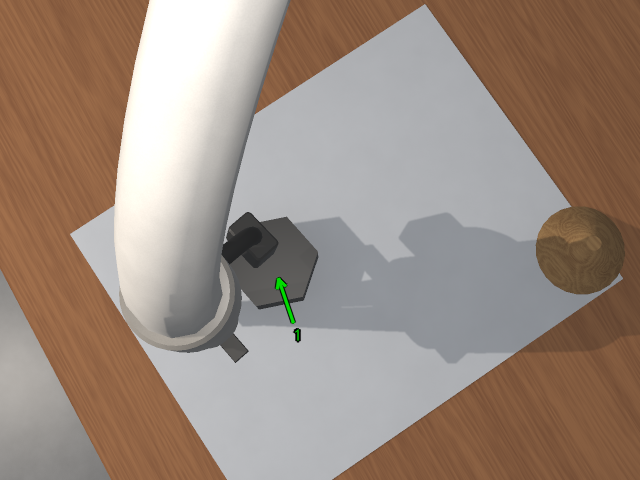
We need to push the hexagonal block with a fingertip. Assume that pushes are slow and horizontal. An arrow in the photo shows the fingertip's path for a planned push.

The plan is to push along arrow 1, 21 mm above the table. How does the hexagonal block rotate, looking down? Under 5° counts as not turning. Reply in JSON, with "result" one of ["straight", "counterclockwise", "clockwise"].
{"result": "straight"}
